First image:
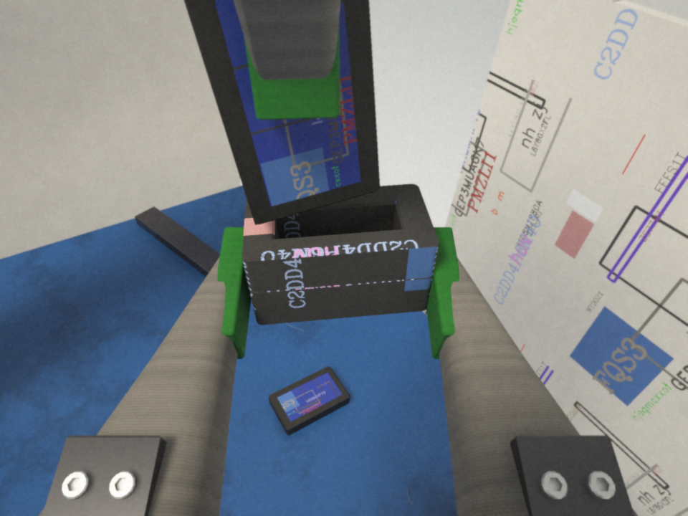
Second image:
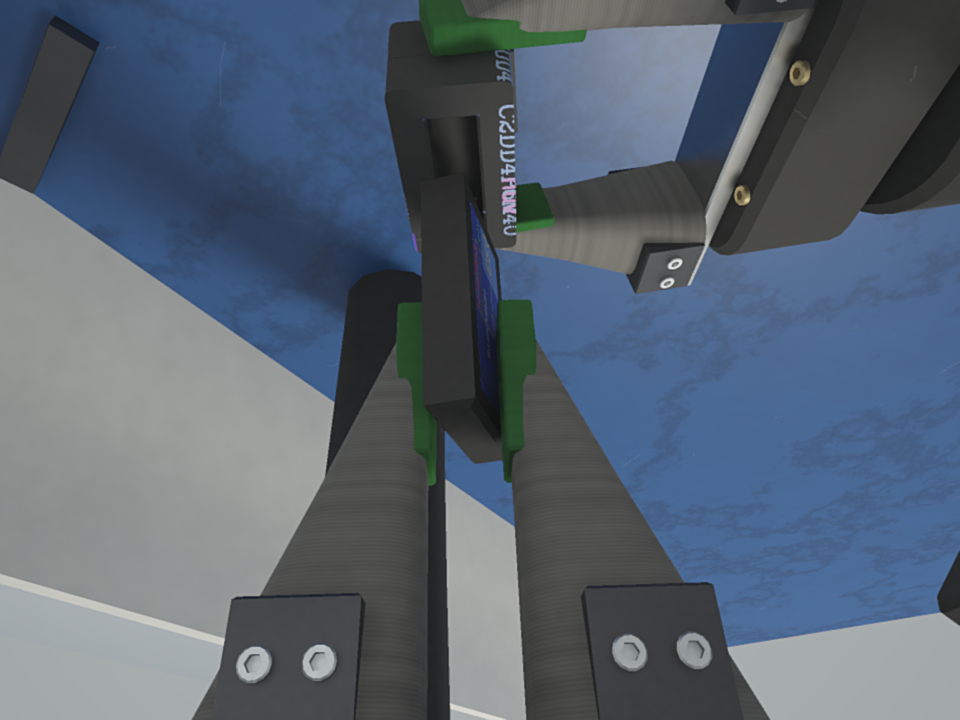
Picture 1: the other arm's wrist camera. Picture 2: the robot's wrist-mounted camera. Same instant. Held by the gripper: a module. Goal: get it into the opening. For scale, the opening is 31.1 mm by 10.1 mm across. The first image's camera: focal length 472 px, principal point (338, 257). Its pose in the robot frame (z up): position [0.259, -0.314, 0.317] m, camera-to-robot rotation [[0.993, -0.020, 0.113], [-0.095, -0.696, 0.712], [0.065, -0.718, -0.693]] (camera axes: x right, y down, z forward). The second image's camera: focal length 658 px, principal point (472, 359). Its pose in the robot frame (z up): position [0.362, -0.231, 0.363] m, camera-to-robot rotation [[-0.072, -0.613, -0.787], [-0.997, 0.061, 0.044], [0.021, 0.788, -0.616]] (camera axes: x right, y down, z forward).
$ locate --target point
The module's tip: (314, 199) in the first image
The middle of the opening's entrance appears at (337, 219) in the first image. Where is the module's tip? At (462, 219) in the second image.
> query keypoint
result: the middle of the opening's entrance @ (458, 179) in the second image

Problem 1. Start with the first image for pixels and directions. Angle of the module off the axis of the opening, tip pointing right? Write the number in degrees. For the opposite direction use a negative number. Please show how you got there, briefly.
Tip at (314, 199)
10 mm back along its center line: (307, 164)
If it were straight, that would be at (312, 163)
The difference has a component of 4.2 px left
At about 4.5 px/mm, that's 4.2 / 4.5 = 0.9 mm
Its tail end leans asin(0.9 / 10) = 5° that way, so its tip points right
=> 5
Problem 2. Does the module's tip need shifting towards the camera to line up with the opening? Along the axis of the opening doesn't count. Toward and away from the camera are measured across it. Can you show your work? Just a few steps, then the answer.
The first image: tip at (314, 199), opening at (337, 219)
The second image: tip at (462, 219), opening at (458, 179)
Let g be the gap along the axis, d the offset away from the first image's camera, and s the offset to the right in the first image
s ≈ -5.3 mm
In the first image it looks 4.8 mm out along the axis: 0.77 g + 0.64 d + 0.02 s = 4.8
In the second image it looks 0.8 mm across the axis (right is positive): -1.0 d - 0.02 s = 0.8
Solving: g = 6.9 mm, d = -0.7 mm
=> No
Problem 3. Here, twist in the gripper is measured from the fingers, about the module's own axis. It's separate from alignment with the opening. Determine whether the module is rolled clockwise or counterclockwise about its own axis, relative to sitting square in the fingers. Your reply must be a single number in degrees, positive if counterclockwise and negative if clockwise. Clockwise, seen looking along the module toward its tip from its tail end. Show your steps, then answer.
Across its tip, its midline runs from (257, 215) to (369, 184)
Square in the fingers, that would run from (257, 205) to (372, 193)
So it's rolled about 15° counterclockwise
=> 15
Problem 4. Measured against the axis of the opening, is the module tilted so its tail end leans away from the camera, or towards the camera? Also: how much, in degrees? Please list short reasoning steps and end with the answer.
If it were straight, the module would be seen about 53° from end-on
It's seen about 52° from end-on
Its tail end leans 53 - 52 = 1° towards the camera, so its tip points away from the camera
=> 1° towards
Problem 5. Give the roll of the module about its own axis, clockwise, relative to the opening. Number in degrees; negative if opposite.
-12
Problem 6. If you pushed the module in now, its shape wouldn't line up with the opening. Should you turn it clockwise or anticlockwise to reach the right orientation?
Turn it clockwise.
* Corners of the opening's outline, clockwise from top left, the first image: (274, 211), (395, 202), (402, 227), (274, 237)
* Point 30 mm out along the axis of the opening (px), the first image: (334, 106)
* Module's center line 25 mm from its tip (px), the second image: (467, 315)
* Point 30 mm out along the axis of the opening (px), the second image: (460, 284)
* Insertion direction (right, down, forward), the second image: [-0.03, -0.84, 0.55]
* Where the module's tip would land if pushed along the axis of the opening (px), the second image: (462, 197)
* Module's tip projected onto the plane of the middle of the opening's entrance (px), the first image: (315, 221)
